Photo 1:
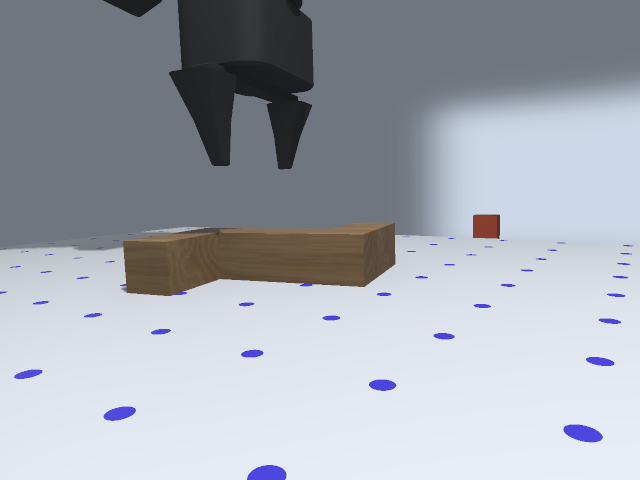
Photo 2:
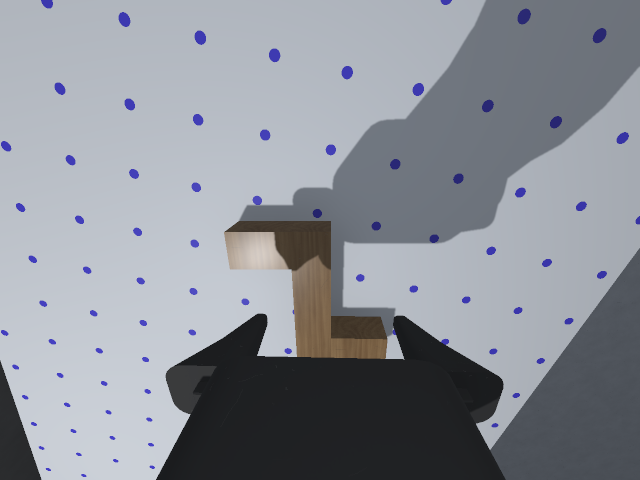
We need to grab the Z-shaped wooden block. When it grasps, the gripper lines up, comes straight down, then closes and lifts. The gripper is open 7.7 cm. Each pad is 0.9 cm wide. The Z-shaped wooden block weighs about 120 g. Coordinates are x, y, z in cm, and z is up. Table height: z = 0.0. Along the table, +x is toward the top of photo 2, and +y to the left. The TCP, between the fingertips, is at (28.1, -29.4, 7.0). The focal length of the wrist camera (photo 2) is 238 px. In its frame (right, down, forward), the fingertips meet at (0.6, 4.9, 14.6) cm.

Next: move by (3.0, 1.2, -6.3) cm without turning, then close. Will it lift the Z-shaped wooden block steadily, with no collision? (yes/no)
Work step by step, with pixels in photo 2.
Open fingertips: (268, 238) and (362, 238)
Their height above the table: 0.7 cm
Way in: a finger hits the Z-shaped wooden block at (256, 253).
Answer: no
